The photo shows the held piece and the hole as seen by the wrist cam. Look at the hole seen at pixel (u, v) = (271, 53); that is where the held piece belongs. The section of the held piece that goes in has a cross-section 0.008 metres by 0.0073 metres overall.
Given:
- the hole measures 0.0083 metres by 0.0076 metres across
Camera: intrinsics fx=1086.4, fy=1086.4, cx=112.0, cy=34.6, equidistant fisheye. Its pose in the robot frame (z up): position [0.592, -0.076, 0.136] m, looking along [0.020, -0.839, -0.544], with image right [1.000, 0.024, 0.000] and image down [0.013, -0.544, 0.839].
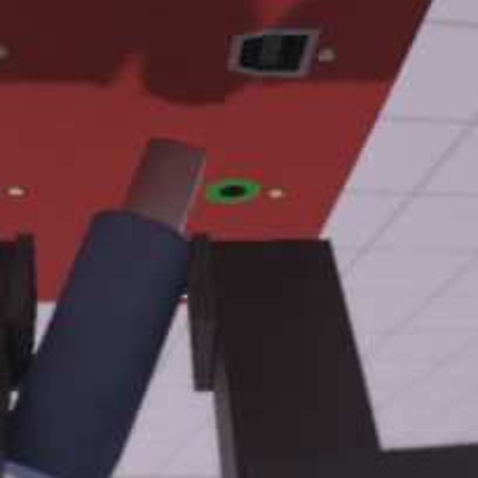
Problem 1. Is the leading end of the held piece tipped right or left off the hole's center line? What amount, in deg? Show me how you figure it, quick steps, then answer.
Leading end at (177, 155)
30 mm back along its center line: (90, 376)
If it were straight, that would be at (184, 391)
The difference has a component of 92.7 px left
At about 8.87 px/mm, that's 92.7 / 8.87 = 10.5 mm
Its tail end leans asin(10.5 / 30) = 20° that way, so its leading end points right
=> Right, 20 degrees
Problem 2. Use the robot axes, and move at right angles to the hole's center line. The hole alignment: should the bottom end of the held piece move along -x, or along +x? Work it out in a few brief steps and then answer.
Move right ≈ 12.2 mm, along [0.99, 0.14, 0.00]
Move farther from the camera ≈ -10.2 mm, along [0.14, -0.99, 0.00]
x: 12.2 × 0.99 + -10.2 × 0.14 = 10.6 mm
=> +x
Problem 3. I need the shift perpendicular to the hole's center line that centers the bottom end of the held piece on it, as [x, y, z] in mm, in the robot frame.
[10.6, 11.8, 0.0]
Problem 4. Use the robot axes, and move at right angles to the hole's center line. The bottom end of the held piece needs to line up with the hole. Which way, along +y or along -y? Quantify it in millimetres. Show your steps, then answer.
Move right ≈ 12.2 mm, along [0.99, 0.14, 0.00]
Move farther from the camera ≈ -10.2 mm, along [0.14, -0.99, 0.00]
y: 12.2 × 0.14 + -10.2 × -0.99 = 11.8 mm
=> +y, 11.8 mm
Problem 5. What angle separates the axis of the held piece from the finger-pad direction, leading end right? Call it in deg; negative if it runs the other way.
21
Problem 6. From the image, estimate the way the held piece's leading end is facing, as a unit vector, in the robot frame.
[0.35, 0.01, -0.94]
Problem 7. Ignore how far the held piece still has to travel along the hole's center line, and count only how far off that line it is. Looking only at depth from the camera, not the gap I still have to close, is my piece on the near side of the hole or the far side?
It's on the far side.
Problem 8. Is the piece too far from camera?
Yes
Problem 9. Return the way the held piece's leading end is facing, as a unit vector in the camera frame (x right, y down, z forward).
[0.35, -0.79, 0.51]
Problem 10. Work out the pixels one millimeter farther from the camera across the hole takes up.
4.4
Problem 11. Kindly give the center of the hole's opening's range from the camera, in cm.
12.9 cm
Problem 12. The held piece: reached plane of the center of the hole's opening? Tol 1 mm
No
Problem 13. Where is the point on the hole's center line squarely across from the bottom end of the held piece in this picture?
(276, 109)
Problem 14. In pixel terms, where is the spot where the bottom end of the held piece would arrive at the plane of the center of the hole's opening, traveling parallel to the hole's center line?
(175, 101)
